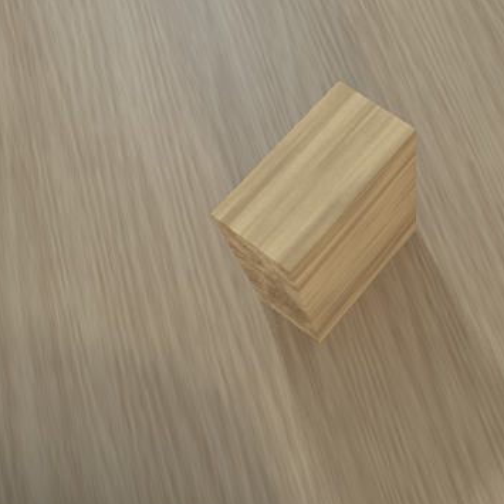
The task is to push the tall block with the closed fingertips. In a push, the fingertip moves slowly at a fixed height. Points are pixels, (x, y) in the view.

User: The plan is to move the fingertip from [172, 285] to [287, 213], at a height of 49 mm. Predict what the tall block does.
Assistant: It slides along with almost no turn.
